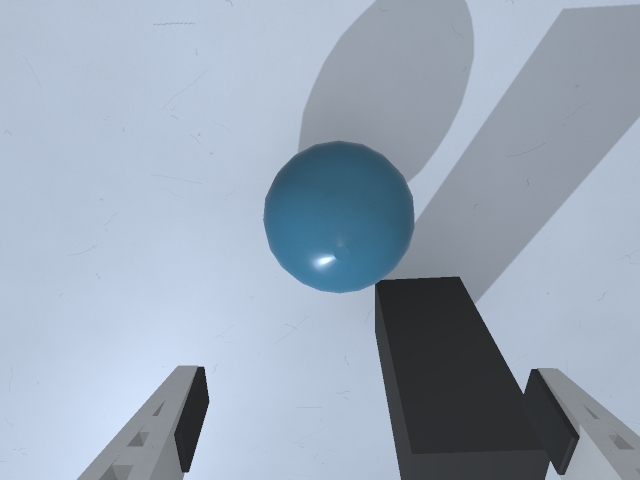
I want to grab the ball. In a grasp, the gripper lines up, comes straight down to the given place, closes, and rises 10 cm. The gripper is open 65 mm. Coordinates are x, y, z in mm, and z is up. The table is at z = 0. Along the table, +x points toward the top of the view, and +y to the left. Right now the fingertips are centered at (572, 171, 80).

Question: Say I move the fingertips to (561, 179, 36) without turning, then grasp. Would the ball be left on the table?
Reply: Yes.

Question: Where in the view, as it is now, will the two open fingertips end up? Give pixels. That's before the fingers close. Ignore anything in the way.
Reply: (219, 301) and (431, 303)

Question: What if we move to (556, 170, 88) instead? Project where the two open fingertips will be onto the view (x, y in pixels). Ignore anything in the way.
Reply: (215, 468) and (532, 470)

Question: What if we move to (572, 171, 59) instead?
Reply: (227, 320) and (489, 322)
